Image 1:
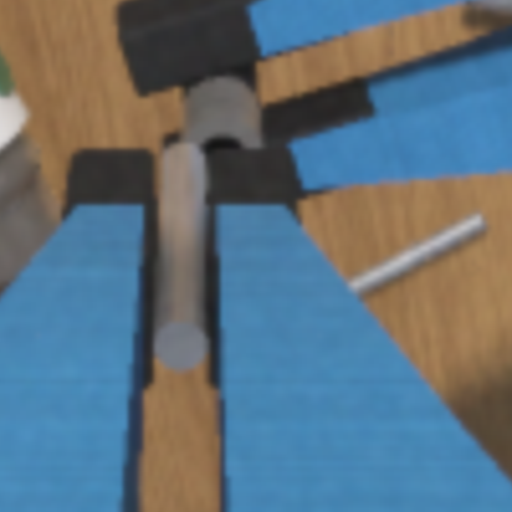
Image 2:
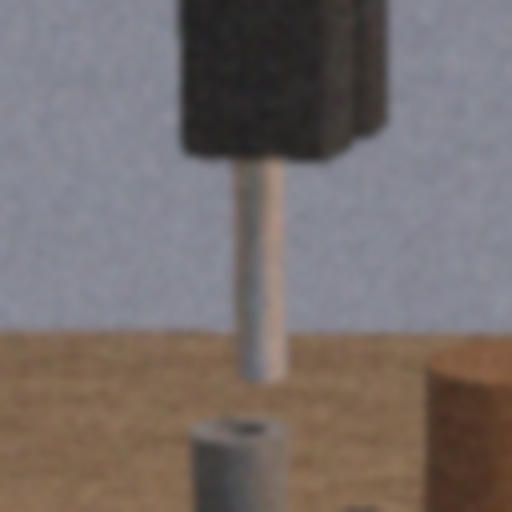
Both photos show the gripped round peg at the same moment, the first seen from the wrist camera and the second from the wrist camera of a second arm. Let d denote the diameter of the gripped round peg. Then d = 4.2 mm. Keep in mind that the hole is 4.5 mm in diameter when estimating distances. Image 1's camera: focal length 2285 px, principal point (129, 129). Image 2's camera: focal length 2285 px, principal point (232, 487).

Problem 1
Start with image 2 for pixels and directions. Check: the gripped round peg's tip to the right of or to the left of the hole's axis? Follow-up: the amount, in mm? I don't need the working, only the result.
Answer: 1.8 mm right

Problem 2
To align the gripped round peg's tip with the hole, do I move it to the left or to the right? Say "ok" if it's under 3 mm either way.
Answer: ok

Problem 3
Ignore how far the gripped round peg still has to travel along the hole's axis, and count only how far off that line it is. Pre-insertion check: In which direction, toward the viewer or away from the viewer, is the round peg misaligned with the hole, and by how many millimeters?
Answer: Away from the viewer, 3.3 mm

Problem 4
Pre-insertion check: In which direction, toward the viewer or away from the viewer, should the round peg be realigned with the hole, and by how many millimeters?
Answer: Toward the viewer, 3.3 mm

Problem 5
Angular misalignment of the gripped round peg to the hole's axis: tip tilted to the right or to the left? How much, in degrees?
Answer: 0 degrees
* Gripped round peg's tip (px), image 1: (183, 163)
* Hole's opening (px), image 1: (222, 156)
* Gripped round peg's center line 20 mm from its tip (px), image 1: (182, 246)
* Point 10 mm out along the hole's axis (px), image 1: (223, 195)
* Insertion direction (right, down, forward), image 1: [0.03, -0.34, 0.94]
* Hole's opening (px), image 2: (239, 429)
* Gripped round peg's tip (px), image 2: (260, 375)
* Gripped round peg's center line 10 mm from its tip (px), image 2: (258, 253)
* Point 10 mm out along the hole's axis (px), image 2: (237, 307)
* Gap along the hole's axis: 3.6 mm
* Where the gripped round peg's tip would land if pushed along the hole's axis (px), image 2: (261, 418)
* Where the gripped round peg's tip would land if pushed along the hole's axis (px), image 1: (183, 149)

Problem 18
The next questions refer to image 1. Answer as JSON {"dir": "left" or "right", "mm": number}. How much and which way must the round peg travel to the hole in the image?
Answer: {"dir": "right", "mm": 3.7}

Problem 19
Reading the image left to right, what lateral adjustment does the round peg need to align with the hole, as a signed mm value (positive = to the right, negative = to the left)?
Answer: +3.7 mm
